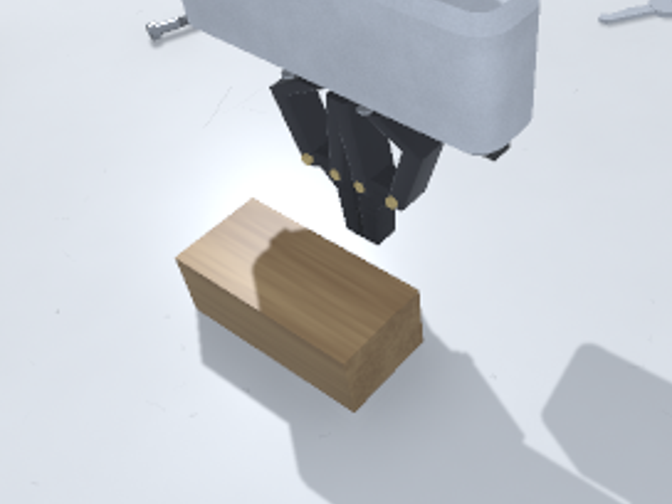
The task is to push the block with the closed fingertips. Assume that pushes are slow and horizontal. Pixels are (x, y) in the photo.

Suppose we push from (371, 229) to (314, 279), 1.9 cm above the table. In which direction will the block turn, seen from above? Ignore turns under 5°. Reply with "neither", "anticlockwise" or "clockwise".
neither
